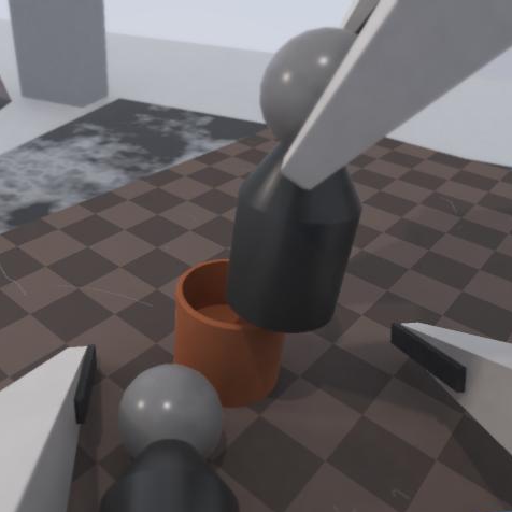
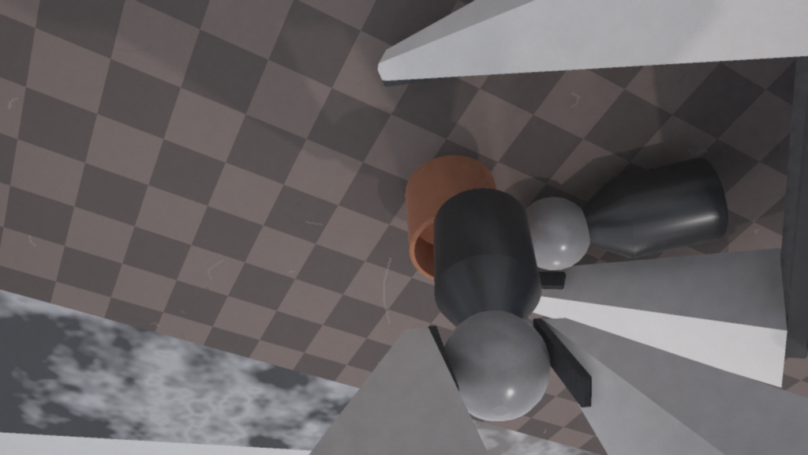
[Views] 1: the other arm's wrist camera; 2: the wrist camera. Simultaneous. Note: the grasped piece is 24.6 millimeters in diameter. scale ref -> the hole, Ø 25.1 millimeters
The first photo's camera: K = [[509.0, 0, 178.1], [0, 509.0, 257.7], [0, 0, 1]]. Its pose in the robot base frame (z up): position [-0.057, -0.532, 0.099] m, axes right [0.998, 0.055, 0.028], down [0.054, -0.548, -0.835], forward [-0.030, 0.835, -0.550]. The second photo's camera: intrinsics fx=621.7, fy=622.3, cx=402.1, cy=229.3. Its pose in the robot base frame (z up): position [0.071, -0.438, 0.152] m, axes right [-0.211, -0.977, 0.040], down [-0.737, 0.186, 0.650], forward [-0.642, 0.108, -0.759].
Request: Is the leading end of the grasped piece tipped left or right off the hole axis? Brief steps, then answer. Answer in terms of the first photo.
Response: Leading end at (278, 300)
50 mm back along its center line: (325, 69)
If it were straight, that would be at (317, 72)
The difference has a component of 8.7 px right
At about 5.85 px/mm, that's 8.7 / 5.85 = 1.5 mm
Its tail end leans asin(1.5 / 50) = 2° that way, so its leading end points left
Answer: Left
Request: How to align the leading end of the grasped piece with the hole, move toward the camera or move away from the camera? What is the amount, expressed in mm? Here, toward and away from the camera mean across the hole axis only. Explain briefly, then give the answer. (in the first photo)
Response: The first photo: leading end at (278, 300), hole at (233, 290)
The second photo: leading end at (480, 225), hole at (459, 249)
Let g be the gap along the axis, d the offset away from the first photo's camera, and s the offset to the right in the first photo
s ≈ 10.5 mm
In the first photo it looks -1.3 mm out along the axis: 0.8 g + 0.59 d - 0.03 s = -1.3
In the second photo it looks 6.4 mm across the axis (right is positive): -0.99 d + 0.12 s = 6.4
Solving: g = 2.6 mm, d = -5.2 mm
Answer: Away, 5.2 mm
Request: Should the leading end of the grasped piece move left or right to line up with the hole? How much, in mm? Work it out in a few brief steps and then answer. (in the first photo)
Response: Leading end at (278, 300), hole at (233, 290)
Gap along the axis ≈ 2.7 mm
Pushed straight in, it lands at (276, 309)
Its miss has a component of 45.0 px right
Scale that way ≈ 4.3 px/mm
Offset = 45.0 / 4.3 = 10.5 mm
Answer: Left, 10.5 mm
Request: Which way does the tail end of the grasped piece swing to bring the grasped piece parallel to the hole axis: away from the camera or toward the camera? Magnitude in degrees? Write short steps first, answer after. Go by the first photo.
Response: If it were straight, the grasped piece would be seen about 53° from end-on
It's seen about 57° from end-on
Its tail end leans 57 - 53 = 4° away from the camera, so its leading end points toward the camera
Answer: Toward, 4°
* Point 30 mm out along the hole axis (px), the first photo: (246, 174)
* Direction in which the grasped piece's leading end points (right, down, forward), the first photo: [-0.07, 0.86, 0.50]
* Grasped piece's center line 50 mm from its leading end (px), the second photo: (497, 381)
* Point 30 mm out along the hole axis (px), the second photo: (473, 333)
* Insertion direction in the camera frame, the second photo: [-0.04, -0.65, 0.76]
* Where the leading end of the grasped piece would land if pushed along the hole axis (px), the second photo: (478, 218)
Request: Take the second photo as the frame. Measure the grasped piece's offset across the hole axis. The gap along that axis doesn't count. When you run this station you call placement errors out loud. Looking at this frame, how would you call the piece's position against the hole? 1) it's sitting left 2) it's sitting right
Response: 2
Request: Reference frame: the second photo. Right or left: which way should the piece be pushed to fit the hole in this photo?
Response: It should be pushed to the left.
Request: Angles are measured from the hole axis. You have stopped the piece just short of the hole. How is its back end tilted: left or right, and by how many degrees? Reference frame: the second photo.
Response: Left, 4°
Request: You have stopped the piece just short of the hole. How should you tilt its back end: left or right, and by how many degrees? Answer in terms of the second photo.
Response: Right, 4°
